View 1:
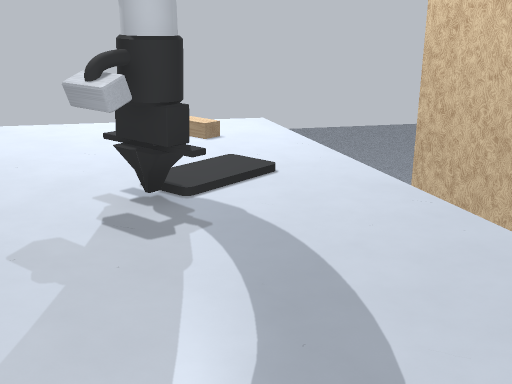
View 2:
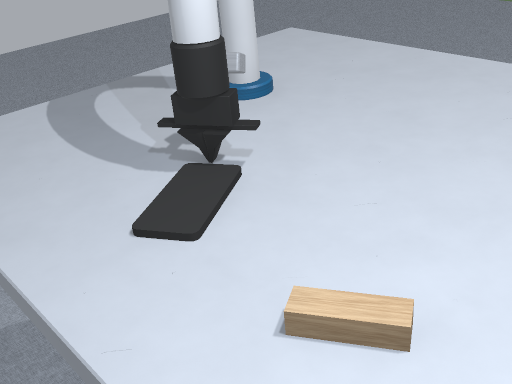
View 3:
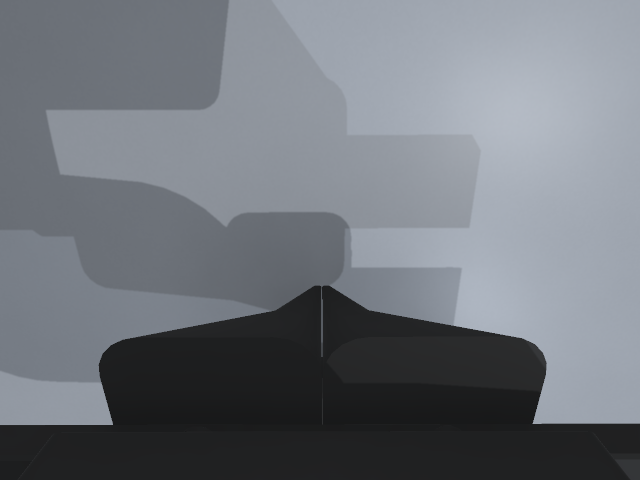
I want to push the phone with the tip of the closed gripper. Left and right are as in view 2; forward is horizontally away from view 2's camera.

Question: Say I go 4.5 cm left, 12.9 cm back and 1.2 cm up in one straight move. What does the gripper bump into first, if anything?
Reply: The phone
